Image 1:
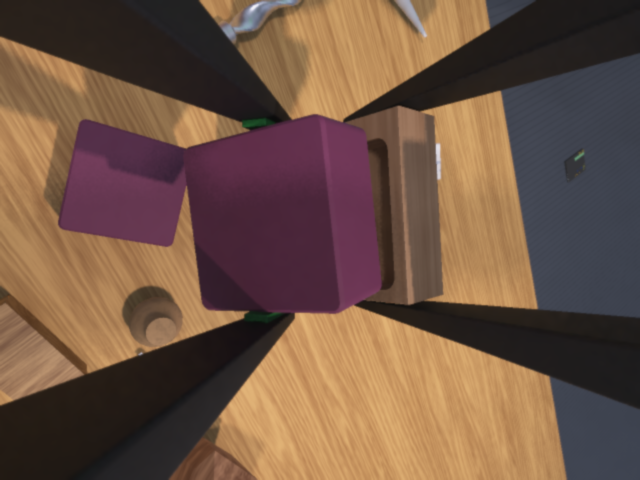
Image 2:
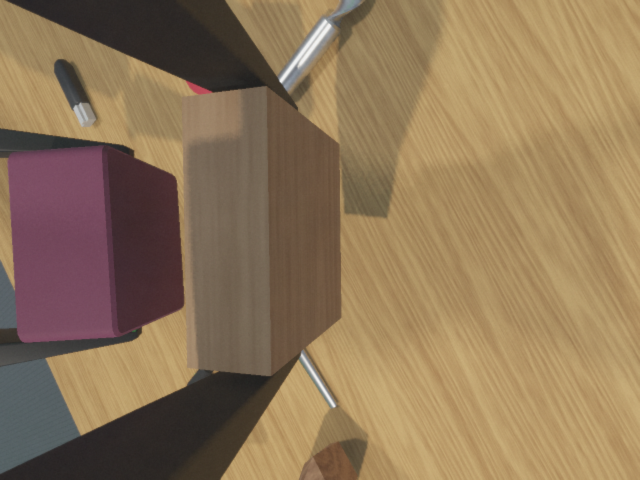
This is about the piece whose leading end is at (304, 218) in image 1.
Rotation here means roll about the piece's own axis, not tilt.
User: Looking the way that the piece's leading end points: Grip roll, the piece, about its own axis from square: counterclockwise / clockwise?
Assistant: counterclockwise
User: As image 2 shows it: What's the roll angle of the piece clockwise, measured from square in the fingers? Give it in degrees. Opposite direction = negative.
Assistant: 5
